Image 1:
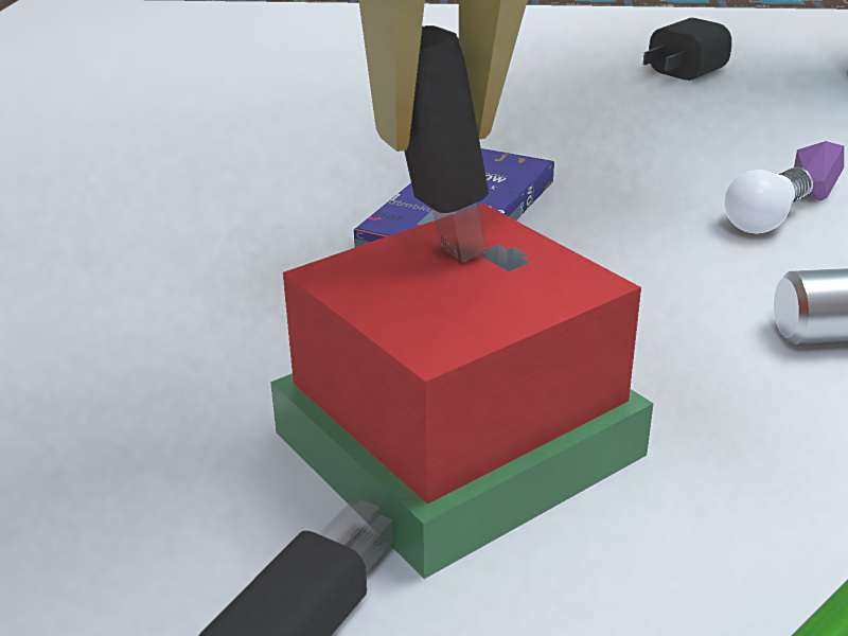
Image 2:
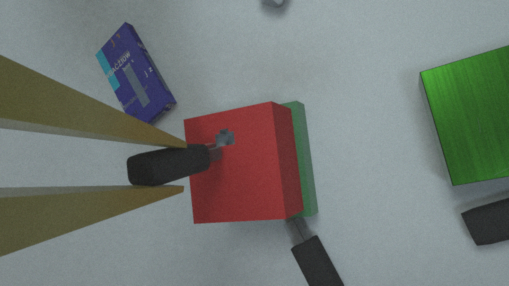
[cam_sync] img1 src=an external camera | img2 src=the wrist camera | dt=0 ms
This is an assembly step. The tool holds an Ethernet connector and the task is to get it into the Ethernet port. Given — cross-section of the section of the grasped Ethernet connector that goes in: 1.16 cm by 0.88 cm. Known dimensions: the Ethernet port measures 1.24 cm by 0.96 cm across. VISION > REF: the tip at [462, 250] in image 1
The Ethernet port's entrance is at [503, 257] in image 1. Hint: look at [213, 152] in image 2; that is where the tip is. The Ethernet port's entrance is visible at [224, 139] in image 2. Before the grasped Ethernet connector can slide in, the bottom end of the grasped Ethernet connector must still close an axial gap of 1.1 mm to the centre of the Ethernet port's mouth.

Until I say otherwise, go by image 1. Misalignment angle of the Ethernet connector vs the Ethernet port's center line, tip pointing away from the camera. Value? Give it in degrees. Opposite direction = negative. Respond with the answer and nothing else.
1

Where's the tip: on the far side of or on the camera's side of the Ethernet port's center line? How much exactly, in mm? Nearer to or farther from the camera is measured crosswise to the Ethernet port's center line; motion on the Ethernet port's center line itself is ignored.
Far side, 1 mm

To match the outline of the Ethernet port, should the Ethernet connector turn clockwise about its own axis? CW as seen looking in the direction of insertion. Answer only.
No

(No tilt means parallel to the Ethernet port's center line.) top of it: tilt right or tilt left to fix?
right

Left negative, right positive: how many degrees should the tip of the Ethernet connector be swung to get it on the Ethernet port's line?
-11°

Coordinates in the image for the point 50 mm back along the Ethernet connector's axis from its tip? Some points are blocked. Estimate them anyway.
[422, 53]

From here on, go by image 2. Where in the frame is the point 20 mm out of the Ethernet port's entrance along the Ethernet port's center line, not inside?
[205, 137]

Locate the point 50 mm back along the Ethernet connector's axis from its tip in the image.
[146, 170]

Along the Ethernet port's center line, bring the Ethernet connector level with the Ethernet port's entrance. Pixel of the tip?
[214, 152]

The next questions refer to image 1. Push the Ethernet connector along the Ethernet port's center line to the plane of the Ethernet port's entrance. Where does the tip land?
[462, 254]
